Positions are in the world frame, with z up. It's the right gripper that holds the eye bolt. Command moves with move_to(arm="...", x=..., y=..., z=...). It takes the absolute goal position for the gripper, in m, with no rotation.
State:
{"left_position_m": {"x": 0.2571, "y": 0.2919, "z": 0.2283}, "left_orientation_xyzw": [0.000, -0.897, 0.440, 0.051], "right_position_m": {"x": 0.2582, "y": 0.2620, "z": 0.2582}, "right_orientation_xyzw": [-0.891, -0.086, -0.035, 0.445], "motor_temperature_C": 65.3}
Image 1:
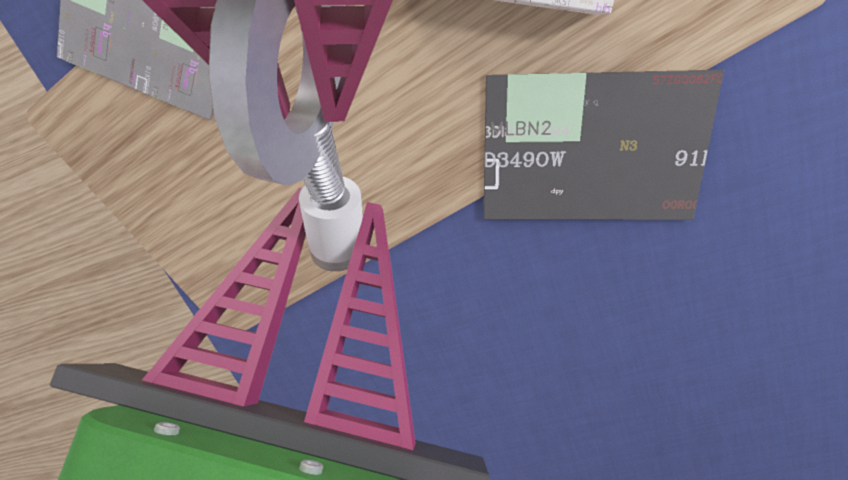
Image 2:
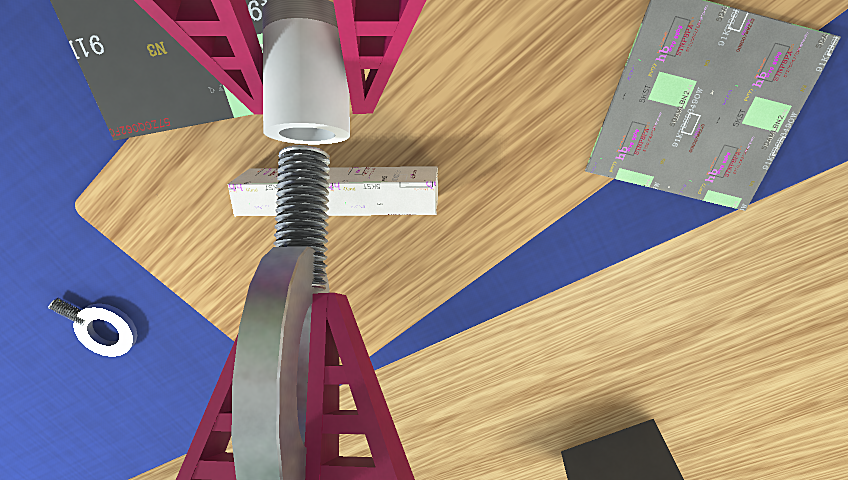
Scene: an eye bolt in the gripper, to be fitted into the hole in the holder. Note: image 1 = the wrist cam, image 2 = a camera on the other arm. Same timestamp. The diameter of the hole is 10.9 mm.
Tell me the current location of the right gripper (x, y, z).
{"x": 0.2582, "y": 0.2620, "z": 0.2582}
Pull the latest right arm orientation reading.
[-0.891, -0.086, -0.035, 0.445]
